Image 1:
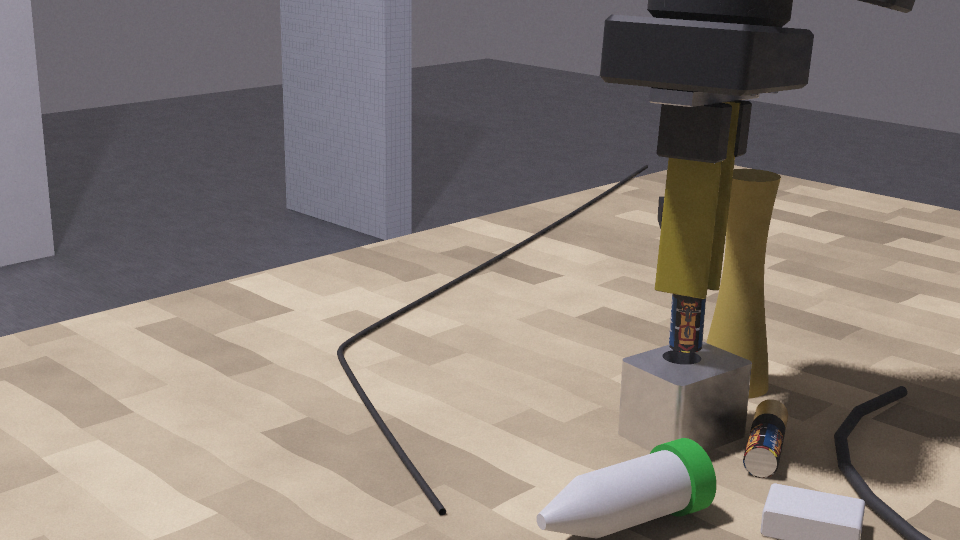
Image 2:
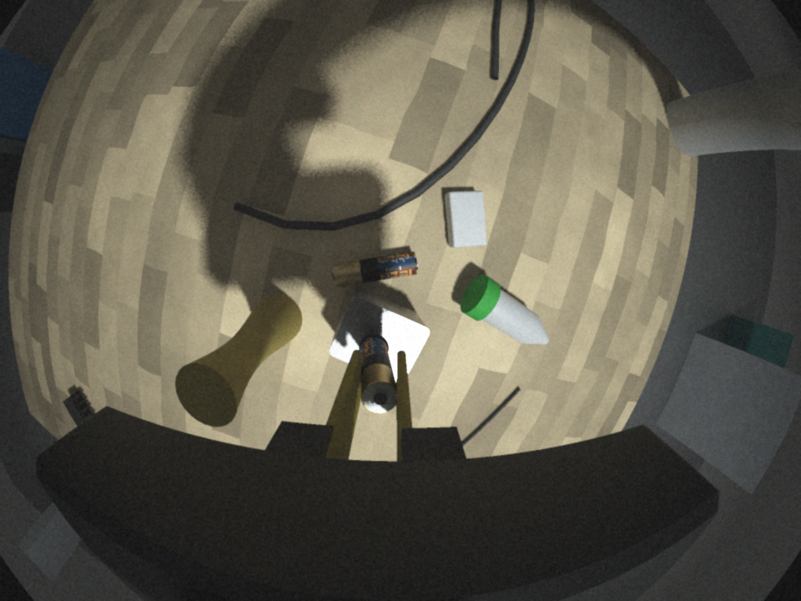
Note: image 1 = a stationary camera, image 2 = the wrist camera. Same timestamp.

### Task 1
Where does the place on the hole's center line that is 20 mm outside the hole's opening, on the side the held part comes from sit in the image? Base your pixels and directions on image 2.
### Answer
(375, 363)

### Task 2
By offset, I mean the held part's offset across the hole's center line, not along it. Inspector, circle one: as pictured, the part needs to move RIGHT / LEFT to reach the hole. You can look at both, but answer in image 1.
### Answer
Left

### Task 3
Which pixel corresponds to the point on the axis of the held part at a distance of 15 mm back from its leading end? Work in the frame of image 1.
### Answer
(687, 314)

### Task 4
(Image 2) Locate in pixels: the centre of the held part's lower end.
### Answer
(373, 349)

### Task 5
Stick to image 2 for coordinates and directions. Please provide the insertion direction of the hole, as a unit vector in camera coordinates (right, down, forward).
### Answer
[-0.12, -0.19, 0.97]

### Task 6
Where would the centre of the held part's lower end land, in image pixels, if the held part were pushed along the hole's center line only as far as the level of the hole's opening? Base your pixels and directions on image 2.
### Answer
(373, 346)

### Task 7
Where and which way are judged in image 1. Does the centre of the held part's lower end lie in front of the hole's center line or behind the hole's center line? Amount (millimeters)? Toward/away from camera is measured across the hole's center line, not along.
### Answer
0 mm

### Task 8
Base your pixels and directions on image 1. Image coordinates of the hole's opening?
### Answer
(681, 357)

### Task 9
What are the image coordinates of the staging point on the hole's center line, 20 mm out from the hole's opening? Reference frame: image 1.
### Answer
(685, 313)

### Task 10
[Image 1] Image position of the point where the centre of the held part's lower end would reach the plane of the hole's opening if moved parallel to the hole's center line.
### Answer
(684, 357)

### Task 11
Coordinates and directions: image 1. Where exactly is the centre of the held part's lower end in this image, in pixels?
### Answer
(685, 347)

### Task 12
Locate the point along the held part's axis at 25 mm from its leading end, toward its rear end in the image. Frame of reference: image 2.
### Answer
(376, 369)

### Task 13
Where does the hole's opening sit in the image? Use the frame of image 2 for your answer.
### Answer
(373, 348)

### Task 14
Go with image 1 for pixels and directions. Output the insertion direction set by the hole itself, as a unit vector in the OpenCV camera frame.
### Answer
[-0.02, 0.95, 0.31]
